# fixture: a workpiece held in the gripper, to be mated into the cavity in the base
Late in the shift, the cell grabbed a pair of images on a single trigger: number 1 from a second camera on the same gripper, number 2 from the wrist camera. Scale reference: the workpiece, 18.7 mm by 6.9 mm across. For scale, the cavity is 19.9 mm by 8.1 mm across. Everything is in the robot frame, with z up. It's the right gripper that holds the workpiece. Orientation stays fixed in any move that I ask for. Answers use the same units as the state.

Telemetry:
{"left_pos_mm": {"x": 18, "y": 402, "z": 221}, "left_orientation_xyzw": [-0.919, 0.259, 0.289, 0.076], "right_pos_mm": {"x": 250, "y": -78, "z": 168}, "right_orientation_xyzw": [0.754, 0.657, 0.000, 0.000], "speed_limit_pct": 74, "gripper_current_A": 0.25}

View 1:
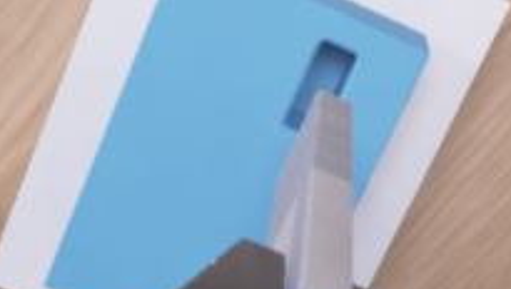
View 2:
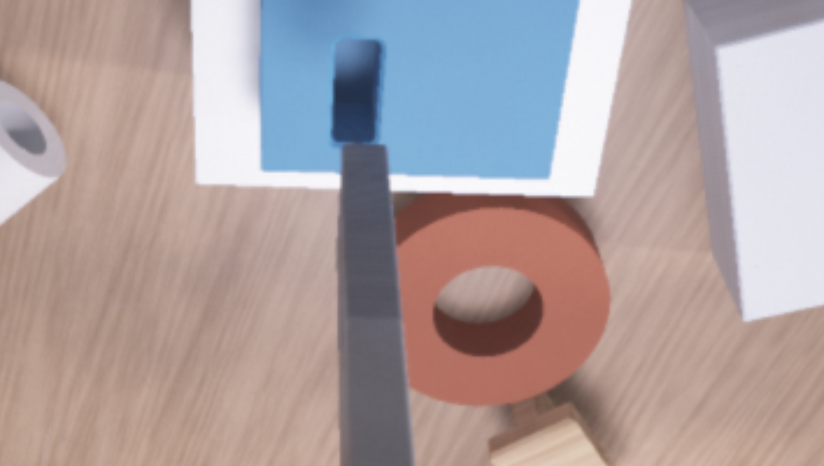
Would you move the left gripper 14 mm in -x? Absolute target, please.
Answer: {"x": 4, "y": 402, "z": 221}
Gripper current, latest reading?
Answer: 0.25 A
